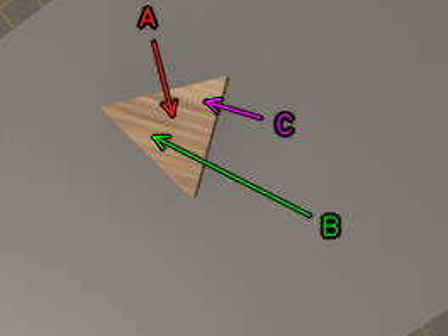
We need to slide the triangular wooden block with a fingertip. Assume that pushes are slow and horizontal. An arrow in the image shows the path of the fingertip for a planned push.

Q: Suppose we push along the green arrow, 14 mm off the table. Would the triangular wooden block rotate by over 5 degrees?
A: Yes.
